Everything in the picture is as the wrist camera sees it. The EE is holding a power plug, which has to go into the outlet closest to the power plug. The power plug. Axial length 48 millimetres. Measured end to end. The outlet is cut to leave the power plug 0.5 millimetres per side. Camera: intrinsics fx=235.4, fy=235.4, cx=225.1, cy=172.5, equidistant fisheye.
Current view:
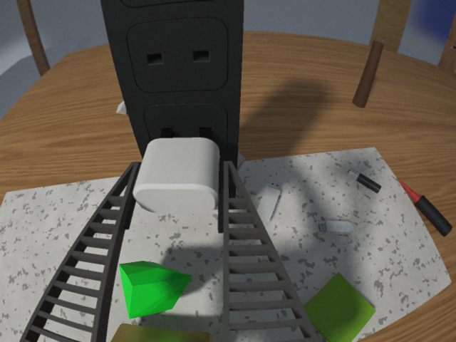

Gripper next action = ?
It's lined up and straight, so push it straight in.
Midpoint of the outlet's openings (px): (186, 131)
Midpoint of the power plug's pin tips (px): (186, 131)
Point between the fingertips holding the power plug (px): (180, 164)
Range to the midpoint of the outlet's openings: 13.5 cm
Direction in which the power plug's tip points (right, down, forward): [0.00, -0.75, 0.66]
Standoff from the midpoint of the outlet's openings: 0 mm
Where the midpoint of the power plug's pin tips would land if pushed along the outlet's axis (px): (187, 131)
